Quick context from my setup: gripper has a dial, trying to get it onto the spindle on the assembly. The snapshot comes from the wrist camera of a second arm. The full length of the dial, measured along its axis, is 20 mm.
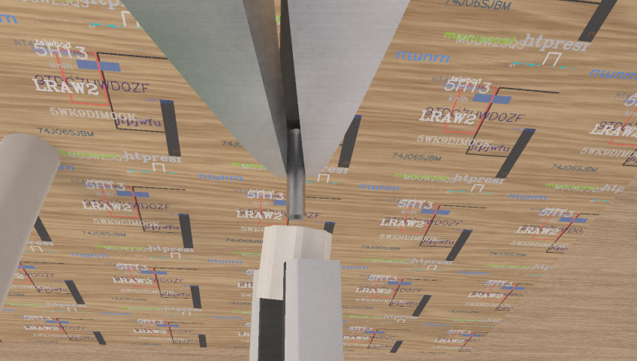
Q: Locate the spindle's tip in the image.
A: (295, 220)
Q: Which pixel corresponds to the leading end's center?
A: (298, 230)
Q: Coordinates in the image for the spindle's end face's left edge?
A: (289, 220)
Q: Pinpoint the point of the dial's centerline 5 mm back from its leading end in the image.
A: (296, 247)
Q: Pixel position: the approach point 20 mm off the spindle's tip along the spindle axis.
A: (294, 287)
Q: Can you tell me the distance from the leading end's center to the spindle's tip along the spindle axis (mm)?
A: 3 mm
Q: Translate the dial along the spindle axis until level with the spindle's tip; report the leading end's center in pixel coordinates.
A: (298, 219)
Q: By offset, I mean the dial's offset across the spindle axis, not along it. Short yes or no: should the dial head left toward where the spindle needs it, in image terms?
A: Yes
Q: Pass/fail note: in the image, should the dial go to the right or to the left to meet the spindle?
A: To the left
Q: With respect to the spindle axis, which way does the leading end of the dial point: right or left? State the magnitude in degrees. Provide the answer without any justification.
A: Right, 5°
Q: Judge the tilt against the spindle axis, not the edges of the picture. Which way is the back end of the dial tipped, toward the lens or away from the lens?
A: Away from the lens
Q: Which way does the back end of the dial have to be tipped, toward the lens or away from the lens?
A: Toward the lens
